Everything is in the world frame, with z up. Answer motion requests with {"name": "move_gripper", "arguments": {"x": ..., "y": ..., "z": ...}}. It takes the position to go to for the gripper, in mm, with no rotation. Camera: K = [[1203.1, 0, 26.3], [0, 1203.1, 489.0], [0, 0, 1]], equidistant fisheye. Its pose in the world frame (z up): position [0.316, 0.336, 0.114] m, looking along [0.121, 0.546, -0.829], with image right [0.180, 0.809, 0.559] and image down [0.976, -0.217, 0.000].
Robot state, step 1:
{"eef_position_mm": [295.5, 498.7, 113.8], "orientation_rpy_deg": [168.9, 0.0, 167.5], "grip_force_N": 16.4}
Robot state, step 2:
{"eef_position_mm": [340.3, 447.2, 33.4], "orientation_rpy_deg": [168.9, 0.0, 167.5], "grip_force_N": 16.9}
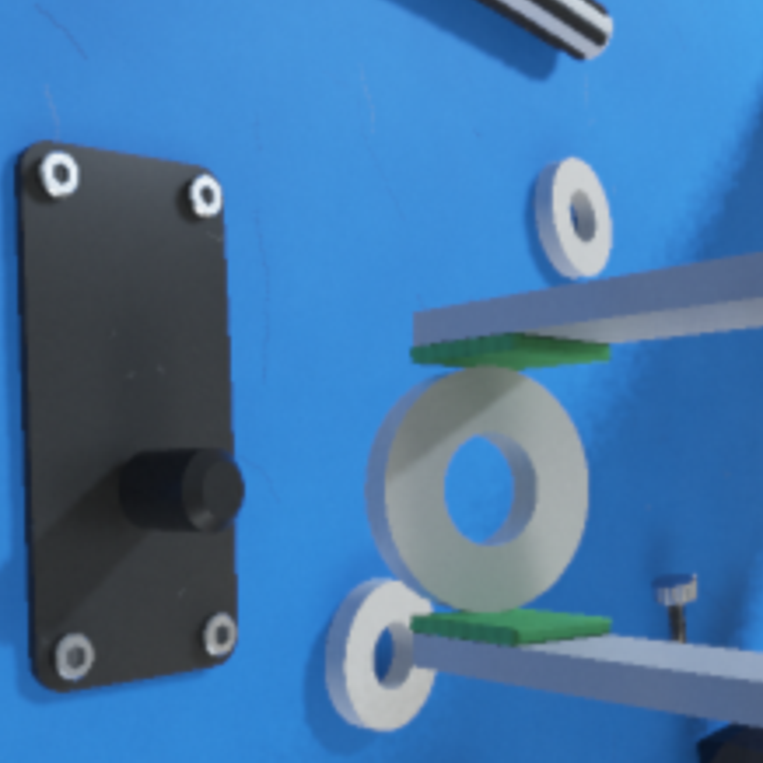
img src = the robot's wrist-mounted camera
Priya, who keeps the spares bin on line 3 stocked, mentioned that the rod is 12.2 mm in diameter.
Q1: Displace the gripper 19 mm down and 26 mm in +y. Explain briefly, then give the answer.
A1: Now at [340.3, 447.2, 33.4]
Move by [0.0, 26.0, -19.0]
x: 340.3 + 0.0 = 340.3
y: 447.2 + 26.0 = 473.2
z: 33.4 - 19.0 = 14.4
Answer: {"name": "move_gripper", "arguments": {"x": 340.3, "y": 473.2, "z": 14.4}}

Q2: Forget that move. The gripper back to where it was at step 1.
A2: {"name": "move_gripper", "arguments": {"x": 295.5, "y": 498.7, "z": 113.8}}
